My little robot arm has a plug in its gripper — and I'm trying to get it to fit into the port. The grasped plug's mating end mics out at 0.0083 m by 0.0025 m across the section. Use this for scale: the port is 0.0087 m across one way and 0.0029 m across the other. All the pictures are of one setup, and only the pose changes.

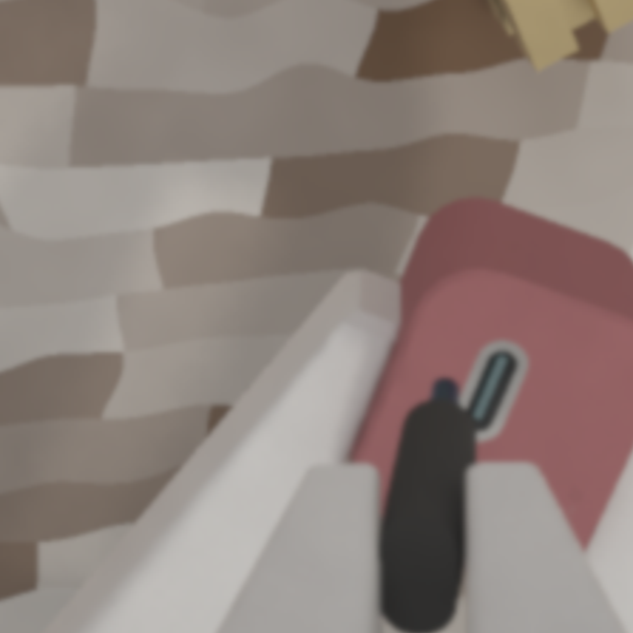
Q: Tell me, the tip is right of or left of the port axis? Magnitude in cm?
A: Left, 0.41 cm
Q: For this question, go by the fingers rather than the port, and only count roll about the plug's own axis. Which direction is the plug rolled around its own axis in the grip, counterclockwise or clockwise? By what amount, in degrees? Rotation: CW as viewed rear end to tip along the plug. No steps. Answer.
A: 0 degrees
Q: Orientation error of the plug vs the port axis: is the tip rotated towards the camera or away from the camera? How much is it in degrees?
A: Away, 1 degree
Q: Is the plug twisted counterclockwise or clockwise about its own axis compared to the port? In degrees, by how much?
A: Counterclockwise, 21 degrees
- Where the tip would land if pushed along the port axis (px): [445, 373]
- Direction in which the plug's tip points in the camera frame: [0.05, -0.38, 0.93]

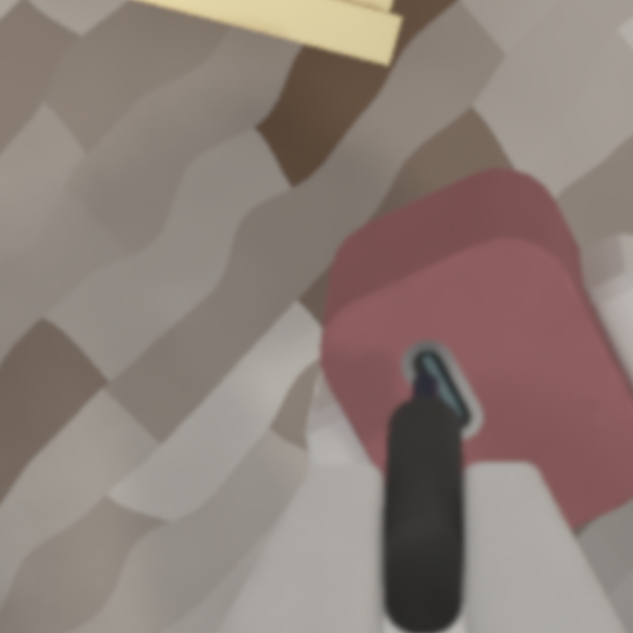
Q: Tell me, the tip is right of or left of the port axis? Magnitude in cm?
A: Left, 0.14 cm
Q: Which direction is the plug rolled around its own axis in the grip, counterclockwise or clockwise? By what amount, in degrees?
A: 0 degrees
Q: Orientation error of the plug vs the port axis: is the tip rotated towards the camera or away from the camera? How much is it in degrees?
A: 0 degrees
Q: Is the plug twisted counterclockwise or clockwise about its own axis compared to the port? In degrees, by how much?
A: Clockwise, 26 degrees
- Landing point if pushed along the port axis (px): [426, 383]
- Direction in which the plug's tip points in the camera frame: [-0.02, -0.40, 0.92]

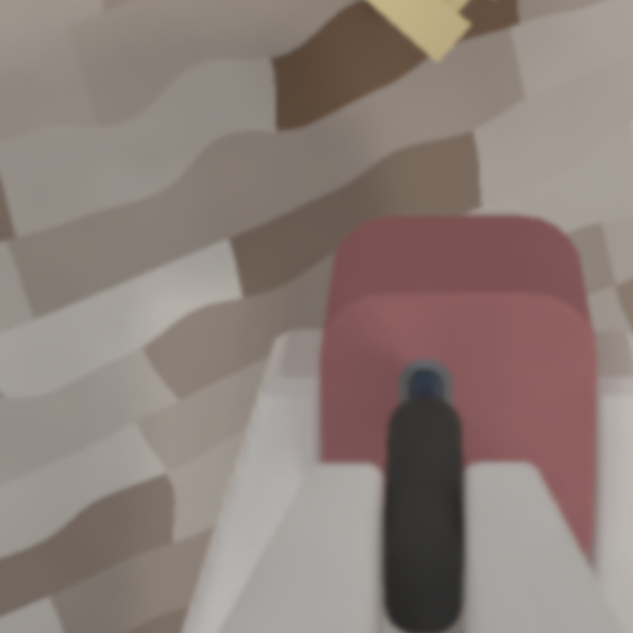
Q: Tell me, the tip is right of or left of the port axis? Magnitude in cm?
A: 0.00 cm
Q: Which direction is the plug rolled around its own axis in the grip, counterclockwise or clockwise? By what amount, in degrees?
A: 0 degrees
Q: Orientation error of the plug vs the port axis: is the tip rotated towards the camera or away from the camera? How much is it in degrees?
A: 0 degrees
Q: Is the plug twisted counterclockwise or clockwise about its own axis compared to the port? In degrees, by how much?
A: 0 degrees
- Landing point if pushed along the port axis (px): [426, 413]
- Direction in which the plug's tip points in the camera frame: [-0.02, -0.40, 0.92]

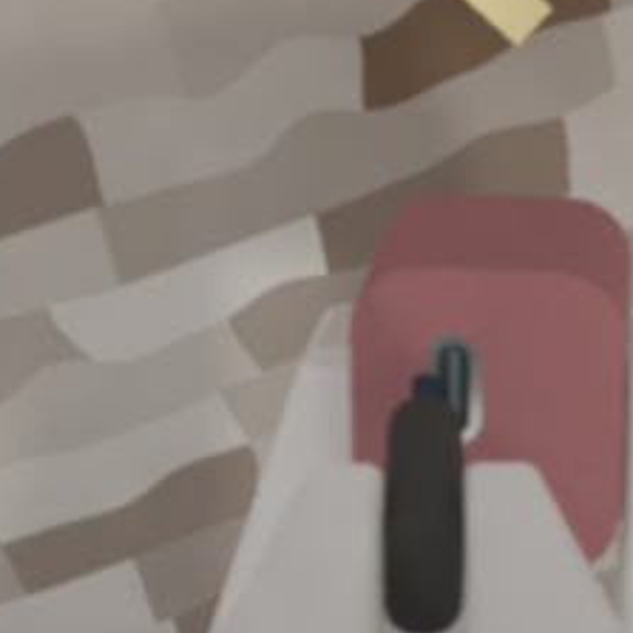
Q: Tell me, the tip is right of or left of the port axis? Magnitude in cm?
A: Left, 0.18 cm
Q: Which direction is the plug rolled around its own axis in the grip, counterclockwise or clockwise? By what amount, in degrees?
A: 0 degrees
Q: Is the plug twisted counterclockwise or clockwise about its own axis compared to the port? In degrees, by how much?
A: 0 degrees
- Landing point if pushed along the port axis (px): [428, 404]
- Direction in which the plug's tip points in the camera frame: [-0.02, -0.40, 0.92]

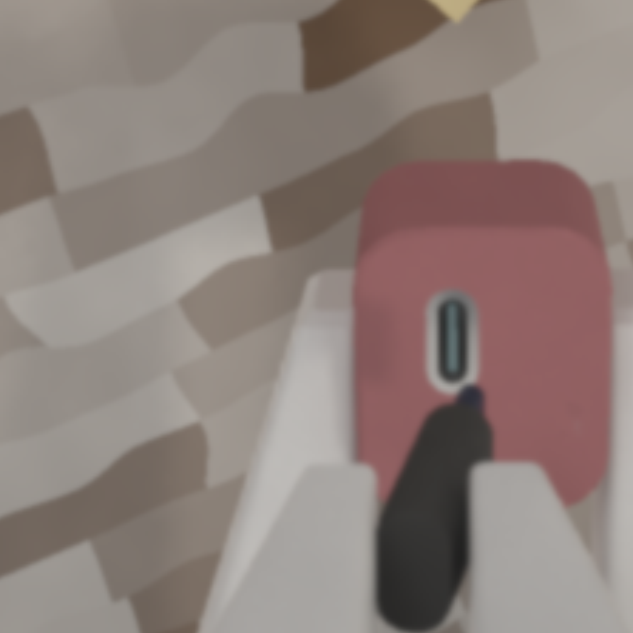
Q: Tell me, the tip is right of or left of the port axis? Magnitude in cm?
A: Right, 0.15 cm
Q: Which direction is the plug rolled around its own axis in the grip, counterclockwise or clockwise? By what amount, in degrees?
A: 0 degrees
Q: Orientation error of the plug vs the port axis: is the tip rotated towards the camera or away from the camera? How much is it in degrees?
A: Away, 3 degrees
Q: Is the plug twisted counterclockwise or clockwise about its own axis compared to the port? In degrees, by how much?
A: 0 degrees
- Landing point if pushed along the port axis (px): [469, 362]
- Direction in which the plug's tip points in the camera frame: [0.15, -0.35, 0.93]

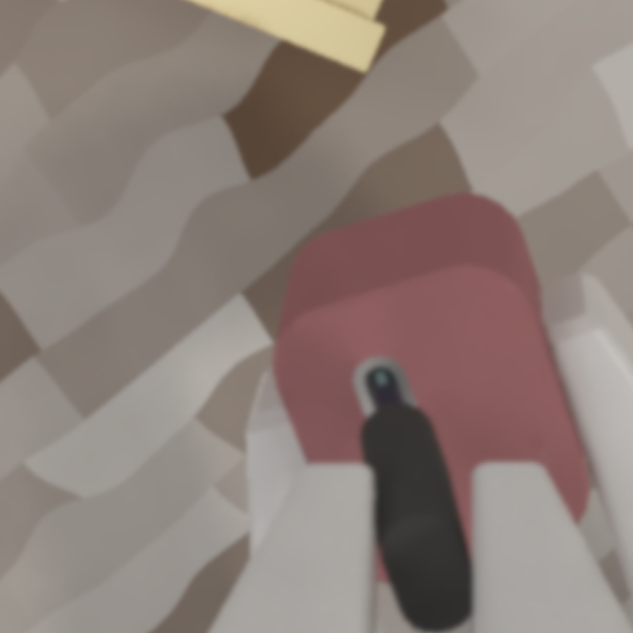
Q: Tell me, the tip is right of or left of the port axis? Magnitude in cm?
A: Right, 0.07 cm
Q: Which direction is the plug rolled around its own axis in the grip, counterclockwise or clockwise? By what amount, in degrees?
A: Counterclockwise, 17 degrees
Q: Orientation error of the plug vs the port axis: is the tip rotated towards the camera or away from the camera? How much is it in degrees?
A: Away, 3 degrees
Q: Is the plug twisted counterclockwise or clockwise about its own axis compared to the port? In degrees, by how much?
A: Clockwise, 1 degree
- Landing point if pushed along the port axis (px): [399, 395]
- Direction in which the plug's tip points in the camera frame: [-0.12, -0.36, 0.93]

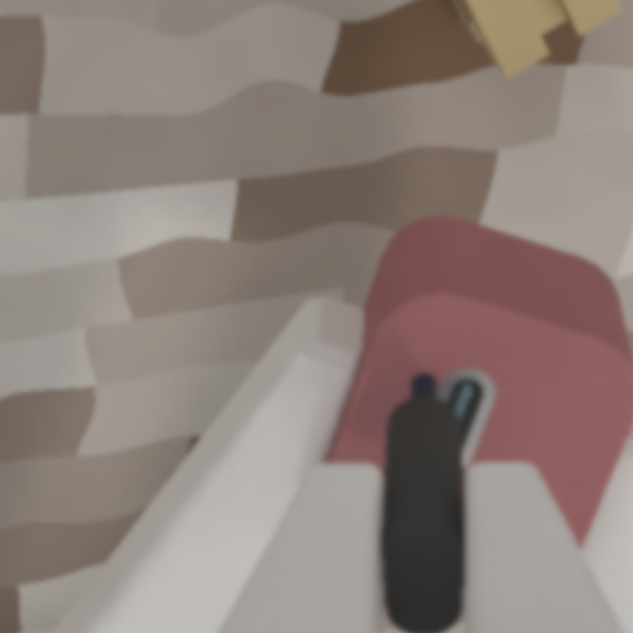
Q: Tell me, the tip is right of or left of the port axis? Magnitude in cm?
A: Left, 0.27 cm
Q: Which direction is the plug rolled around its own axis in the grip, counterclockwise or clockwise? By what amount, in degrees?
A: Counterclockwise, 2 degrees
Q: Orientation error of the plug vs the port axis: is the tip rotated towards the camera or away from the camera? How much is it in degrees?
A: 0 degrees
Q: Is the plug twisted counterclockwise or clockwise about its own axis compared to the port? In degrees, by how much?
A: Counterclockwise, 21 degrees
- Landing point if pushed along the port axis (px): [425, 413]
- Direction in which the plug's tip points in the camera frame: [-0.02, -0.40, 0.92]

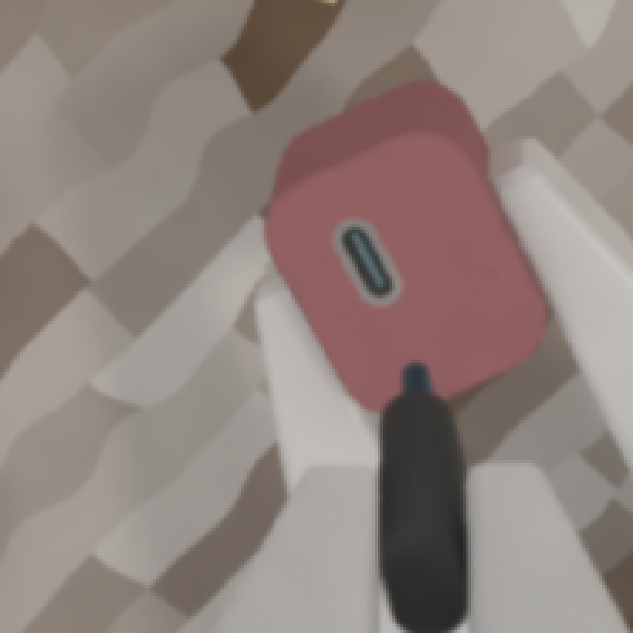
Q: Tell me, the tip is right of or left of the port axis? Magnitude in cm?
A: Right, 0.61 cm
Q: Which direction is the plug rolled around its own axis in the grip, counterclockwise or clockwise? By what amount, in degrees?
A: Counterclockwise, 11 degrees
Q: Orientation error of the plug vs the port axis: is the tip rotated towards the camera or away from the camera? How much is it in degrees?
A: Towards, 3 degrees
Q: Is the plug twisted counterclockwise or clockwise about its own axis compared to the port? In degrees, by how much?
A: Clockwise, 15 degrees
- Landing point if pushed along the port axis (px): [426, 234]
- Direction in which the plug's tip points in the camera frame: [-0.03, -0.45, 0.89]
